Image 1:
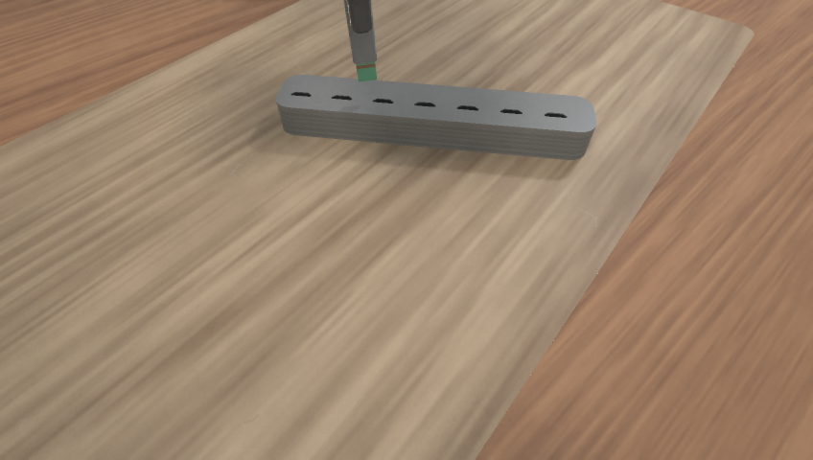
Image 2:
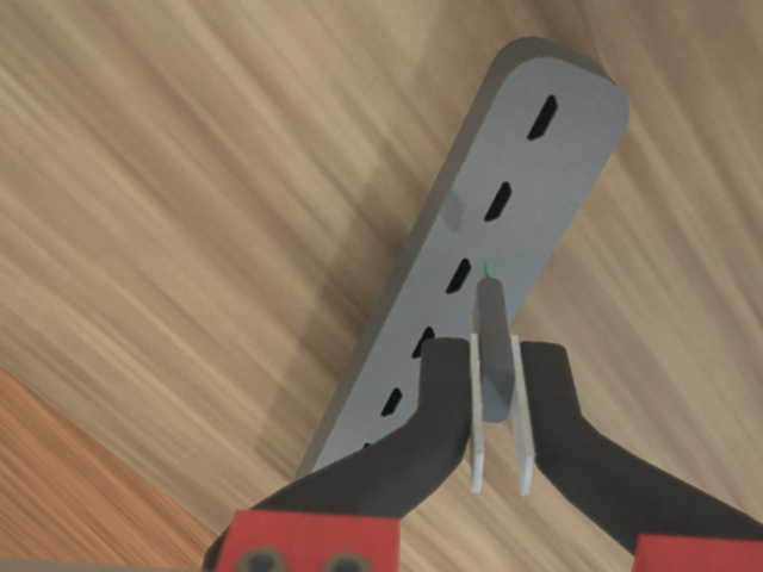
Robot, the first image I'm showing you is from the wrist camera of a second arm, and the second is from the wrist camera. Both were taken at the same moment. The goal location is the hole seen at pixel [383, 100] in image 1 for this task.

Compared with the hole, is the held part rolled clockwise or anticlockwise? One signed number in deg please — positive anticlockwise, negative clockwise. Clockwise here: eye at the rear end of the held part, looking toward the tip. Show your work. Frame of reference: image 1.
Across its tip, its midline runs from (358, 81) to (376, 78)
Matched to the hole, that would run from (358, 79) to (376, 80)
So it's rolled about 18° anticlockwise
Answer: 18
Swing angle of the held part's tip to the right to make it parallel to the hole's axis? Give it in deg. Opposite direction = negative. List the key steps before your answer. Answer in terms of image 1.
Tip at (367, 79)
20 mm back along its center line: (361, 35)
If it were straight, that would be at (363, 32)
The difference has a component of 2.1 px to the left
At about 2.67 px/mm, that's 2.1 / 2.67 = 0.8 mm
Its rear end leans asin(0.8 / 20) = 2° that way, so its tip points to the right
Answer: -2
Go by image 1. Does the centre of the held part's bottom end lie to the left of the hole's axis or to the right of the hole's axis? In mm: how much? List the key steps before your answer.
Tip at (367, 79), hole at (383, 100)
Gap along the axis ≈ 8.4 mm
Pushed straight in, it lands at (368, 97)
Its miss has a component of 14.0 px to the left
Scale that way ≈ 2.37 px/mm
Offset = 14.0 / 2.37 = 5.9 mm
Answer: 5.9 mm left
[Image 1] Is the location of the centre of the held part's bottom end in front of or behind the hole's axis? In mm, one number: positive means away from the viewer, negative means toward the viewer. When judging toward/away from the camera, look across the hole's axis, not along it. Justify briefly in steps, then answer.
Image 1: tip at (367, 79), hole at (383, 100)
Image 2: tip at (485, 276), hole at (459, 277)
Let g be the gap along the axis, d the offset away from image 1's camera, and s the offset to the right in image 1
s ≈ -5.9 mm
In image 1 it looks 8.5 mm out along the axis: 0.82 g + 0.58 d + 0.01 s = 8.5
In image 2 it looks 4.8 mm across the axis (right is positive): 0.94 d - 0.35 s = 4.8
Solving: g = 8.4 mm, d = 2.9 mm
Answer: 2.9
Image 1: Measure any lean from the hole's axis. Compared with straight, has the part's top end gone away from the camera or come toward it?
Toward
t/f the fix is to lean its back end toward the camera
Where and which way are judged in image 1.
false
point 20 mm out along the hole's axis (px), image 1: (381, 57)
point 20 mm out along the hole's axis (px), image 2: (469, 335)
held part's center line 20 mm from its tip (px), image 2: (490, 332)
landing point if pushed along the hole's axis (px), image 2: (480, 254)
